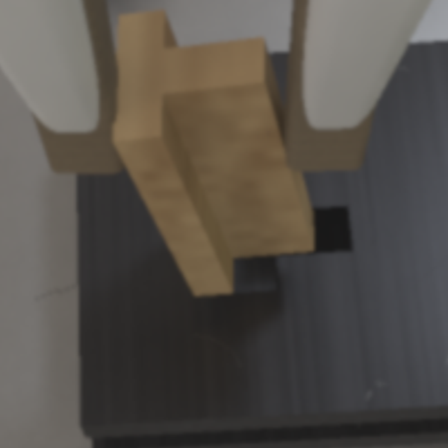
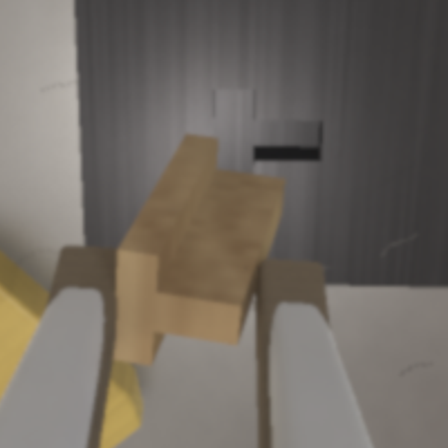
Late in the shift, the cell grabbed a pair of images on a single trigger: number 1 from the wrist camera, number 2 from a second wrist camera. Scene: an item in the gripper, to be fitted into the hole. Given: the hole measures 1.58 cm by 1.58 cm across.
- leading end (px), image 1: (253, 236)
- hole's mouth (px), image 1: (289, 232)
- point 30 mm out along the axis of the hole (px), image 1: (298, 112)
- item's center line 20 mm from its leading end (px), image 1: (222, 154)
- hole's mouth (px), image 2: (267, 140)
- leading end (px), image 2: (233, 187)
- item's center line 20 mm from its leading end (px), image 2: (205, 250)
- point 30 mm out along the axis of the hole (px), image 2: (273, 240)
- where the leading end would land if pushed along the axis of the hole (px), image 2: (233, 164)
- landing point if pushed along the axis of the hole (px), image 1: (253, 262)
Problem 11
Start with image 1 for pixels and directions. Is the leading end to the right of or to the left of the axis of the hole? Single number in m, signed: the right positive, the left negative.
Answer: -0.0044
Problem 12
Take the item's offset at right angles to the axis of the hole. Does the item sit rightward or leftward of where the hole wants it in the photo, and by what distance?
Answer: Leftward, 4.4 mm
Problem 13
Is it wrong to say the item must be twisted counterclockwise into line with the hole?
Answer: No
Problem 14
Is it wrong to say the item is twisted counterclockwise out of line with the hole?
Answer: Yes
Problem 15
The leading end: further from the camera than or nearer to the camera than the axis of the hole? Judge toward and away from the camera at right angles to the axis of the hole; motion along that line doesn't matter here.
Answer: nearer
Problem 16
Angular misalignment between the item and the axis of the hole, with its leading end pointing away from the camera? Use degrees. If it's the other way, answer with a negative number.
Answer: -1
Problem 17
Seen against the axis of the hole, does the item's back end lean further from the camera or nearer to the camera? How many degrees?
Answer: 1 degree further
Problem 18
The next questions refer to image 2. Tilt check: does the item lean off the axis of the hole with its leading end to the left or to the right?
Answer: right
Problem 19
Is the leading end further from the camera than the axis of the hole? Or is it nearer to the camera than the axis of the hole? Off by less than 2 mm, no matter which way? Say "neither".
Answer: further
